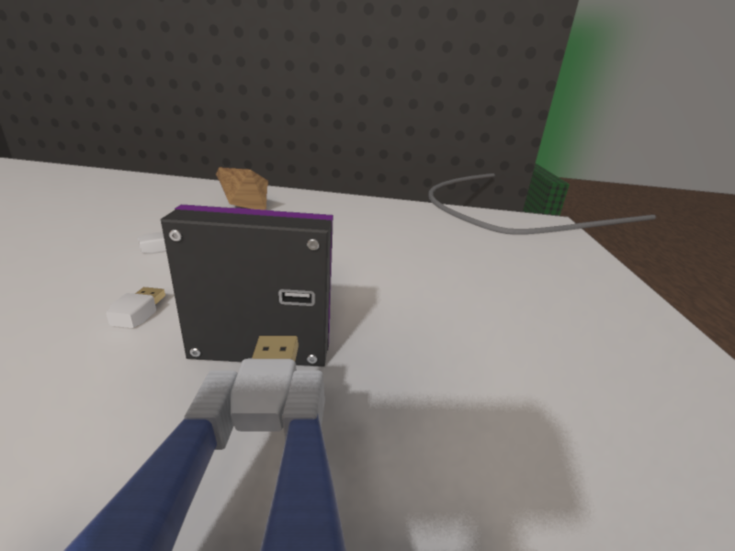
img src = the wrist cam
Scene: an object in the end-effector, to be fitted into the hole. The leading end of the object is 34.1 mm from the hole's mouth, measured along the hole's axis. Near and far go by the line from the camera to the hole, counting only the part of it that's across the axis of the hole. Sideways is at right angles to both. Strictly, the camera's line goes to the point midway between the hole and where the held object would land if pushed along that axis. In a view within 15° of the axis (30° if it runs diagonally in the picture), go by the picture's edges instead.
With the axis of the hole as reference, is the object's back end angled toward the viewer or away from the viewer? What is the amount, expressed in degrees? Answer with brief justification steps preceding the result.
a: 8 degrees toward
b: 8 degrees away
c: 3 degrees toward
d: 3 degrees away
If it were straight, the object would be seen about 39° from end-on
It's seen about 47° from end-on
Its back end leans 47 - 39 = 8° away from the viewer, so its tip points toward the viewer
Answer: b
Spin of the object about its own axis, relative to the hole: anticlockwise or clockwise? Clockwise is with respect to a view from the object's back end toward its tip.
anticlockwise
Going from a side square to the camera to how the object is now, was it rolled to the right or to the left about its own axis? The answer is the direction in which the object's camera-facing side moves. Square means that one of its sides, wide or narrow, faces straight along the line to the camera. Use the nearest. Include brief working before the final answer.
Across its tip, its midline runs from (260,340) to (297,340)
Square to the camera, that would run from (260,336) to (297,344)
So it's rolled about 18° to the left
Answer: left
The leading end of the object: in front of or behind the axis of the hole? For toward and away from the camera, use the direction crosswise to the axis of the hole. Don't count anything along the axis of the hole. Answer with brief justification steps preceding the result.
Tip at (279,340), hole at (296,297)
Gap along the axis ≈ 34.1 mm
Pushed straight in, it lands at (296,289)
Its miss has a component of 7.9 px toward the viewer
Scale that way ≈ 2.12 px/mm
Offset = 7.9 / 2.12 = 3.7 mm
Answer: in front
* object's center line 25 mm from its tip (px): (260,408)
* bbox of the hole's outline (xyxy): [281, 291, 311, 303]
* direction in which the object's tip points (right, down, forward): [0.01, -0.58, 0.82]
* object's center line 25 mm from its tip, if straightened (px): (259,398)
